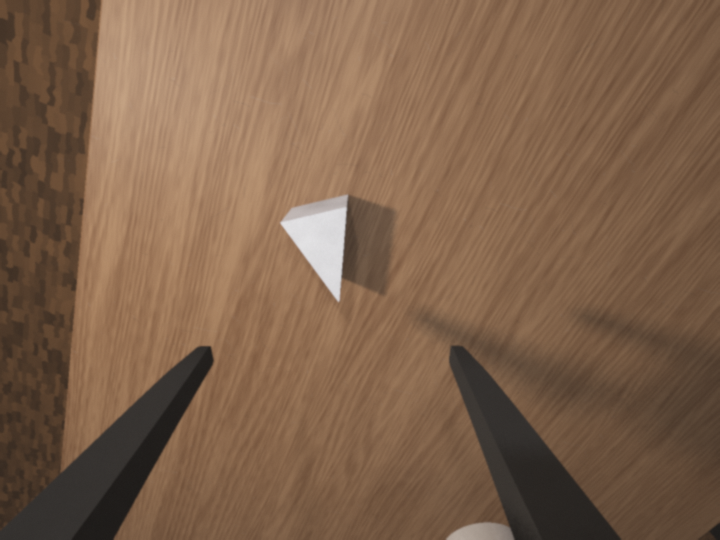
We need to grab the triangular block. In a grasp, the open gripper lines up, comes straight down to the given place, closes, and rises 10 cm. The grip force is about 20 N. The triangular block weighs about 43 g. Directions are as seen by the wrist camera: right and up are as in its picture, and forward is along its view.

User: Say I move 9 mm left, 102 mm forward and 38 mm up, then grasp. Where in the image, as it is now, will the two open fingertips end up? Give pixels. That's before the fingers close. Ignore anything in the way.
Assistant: (262, 264) and (399, 265)

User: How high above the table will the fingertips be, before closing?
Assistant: 10 mm

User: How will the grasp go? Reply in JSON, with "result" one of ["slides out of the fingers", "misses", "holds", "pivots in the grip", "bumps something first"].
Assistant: {"result": "holds"}
